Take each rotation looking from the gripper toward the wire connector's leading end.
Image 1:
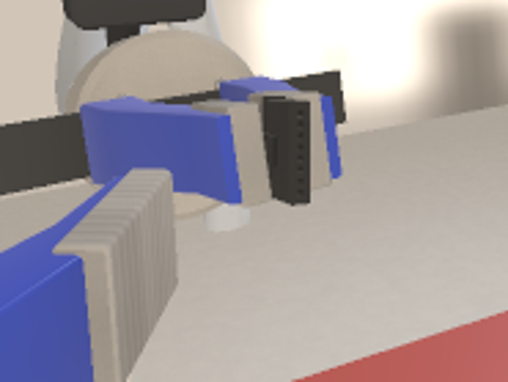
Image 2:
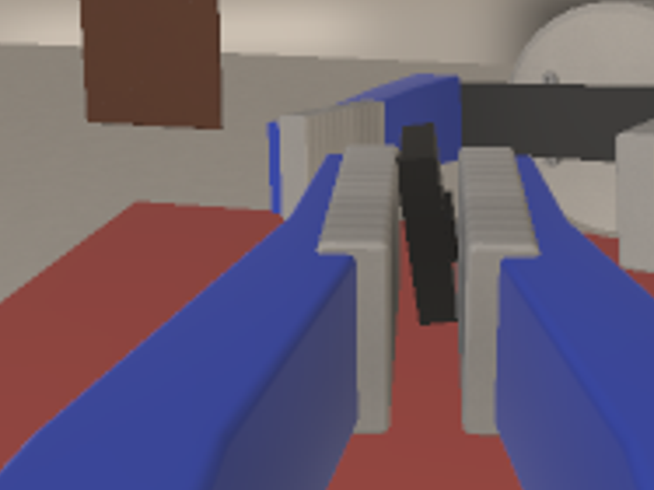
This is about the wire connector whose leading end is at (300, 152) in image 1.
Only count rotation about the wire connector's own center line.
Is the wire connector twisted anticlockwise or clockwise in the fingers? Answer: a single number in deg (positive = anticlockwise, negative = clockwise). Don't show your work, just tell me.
8

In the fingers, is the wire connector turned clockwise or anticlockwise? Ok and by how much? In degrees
8° anticlockwise
